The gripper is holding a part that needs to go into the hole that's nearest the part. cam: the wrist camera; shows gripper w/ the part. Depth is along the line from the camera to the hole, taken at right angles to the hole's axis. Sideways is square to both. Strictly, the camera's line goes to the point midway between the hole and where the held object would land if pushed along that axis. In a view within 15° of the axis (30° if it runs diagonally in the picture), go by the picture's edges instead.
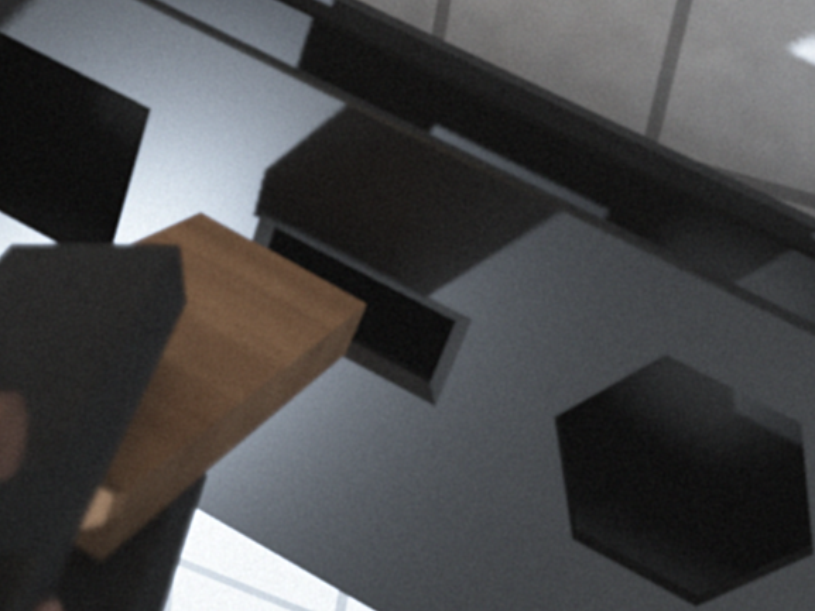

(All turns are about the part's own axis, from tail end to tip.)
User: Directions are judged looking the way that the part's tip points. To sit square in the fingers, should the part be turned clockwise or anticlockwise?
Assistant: Anticlockwise
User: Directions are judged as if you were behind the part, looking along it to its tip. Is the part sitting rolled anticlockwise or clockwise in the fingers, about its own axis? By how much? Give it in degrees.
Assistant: 20.2° clockwise
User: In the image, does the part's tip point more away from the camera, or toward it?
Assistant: Away
